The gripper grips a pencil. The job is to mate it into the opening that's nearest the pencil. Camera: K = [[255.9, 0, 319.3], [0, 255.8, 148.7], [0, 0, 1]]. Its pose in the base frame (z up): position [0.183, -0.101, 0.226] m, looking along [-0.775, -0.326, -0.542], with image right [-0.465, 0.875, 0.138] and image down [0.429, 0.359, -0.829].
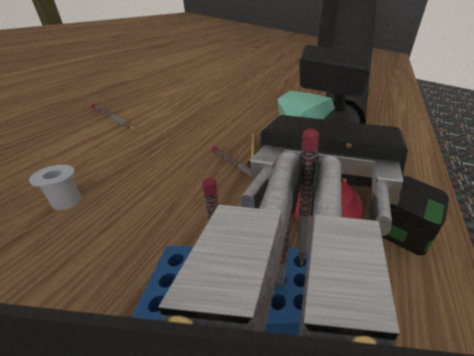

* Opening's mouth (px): (300, 280)
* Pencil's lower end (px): (301, 265)
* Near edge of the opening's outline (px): (299, 286)
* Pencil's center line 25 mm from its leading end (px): (303, 238)
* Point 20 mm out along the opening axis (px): (303, 262)
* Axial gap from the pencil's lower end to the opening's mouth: 19.2 mm
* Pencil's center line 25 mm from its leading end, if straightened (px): (305, 240)
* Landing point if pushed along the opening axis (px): (298, 281)
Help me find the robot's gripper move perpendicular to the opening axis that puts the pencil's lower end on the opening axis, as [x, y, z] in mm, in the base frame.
[-1.6, 0.3, 0.0]
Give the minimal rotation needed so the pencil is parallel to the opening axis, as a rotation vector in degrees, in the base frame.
[-4, 1, 0]
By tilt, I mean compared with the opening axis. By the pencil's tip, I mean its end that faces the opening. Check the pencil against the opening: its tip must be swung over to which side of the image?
Left
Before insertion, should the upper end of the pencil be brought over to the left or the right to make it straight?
right
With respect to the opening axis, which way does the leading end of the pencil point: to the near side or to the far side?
Near side
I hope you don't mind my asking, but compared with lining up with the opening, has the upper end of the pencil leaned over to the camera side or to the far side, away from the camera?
Far side
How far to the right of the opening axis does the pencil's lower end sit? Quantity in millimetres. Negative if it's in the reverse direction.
-0.9
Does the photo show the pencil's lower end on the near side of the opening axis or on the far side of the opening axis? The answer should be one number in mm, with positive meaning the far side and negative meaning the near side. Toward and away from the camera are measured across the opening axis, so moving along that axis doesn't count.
-1.4
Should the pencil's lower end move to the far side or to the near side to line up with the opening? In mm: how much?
1.4 mm to the far side
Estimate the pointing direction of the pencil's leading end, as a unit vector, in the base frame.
[0.02, 0.07, -1.00]
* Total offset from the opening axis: 1.6 mm
